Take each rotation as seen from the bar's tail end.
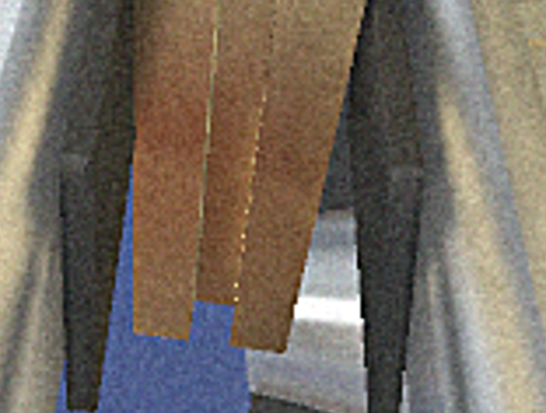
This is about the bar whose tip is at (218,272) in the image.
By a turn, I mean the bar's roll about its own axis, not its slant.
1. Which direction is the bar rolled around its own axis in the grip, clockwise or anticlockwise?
Clockwise
